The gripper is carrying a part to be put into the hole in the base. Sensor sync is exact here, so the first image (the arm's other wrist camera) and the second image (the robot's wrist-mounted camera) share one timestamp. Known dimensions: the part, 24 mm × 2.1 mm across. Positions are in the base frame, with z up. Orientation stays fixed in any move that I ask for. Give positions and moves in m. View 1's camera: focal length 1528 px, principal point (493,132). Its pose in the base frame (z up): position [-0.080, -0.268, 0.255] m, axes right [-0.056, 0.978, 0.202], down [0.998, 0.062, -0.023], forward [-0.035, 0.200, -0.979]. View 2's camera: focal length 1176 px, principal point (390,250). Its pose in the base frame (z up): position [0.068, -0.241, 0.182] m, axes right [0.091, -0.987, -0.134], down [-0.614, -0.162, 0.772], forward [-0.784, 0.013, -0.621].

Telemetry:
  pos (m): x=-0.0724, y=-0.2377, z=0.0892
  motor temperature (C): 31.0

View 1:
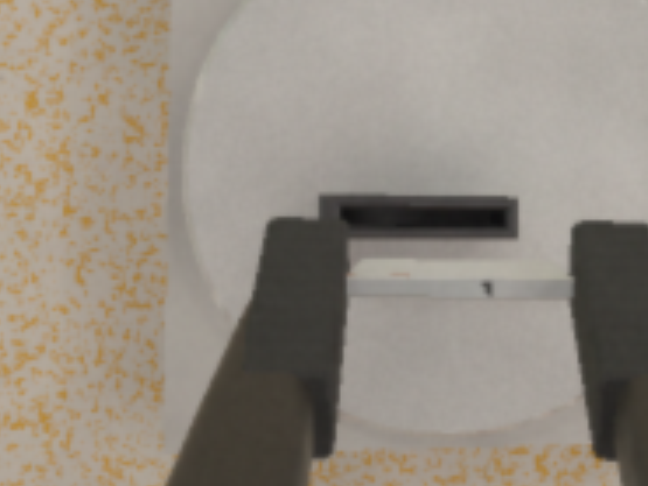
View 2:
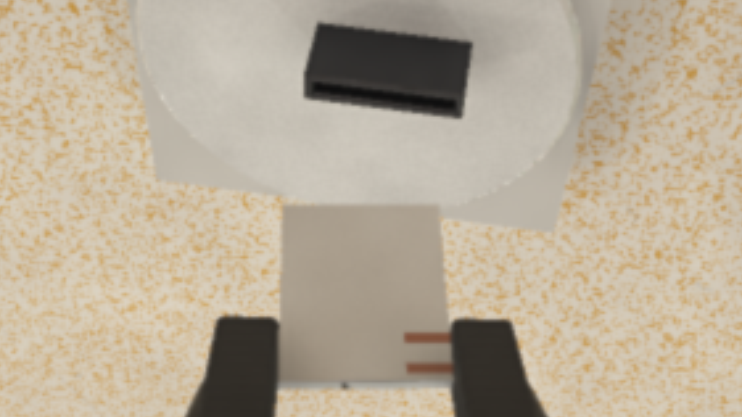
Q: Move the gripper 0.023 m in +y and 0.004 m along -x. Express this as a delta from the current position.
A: x=-0.0040, y=0.0230, z=0.0000
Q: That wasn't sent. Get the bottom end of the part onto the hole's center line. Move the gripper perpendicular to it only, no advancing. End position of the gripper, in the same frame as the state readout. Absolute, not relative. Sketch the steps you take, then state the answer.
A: Now at x=-0.0724, y=-0.2377, z=0.0892
Move by x=-0.0054, y=0.0002, z=0.0000
x: -0.0724 - 0.0054 = -0.0778
y: -0.2377 + 0.0002 = -0.2375
z: 0.0892 + 0.0000 = 0.0892
Answer: x=-0.0778, y=-0.2375, z=0.0892
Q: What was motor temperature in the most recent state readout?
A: 31.0 C
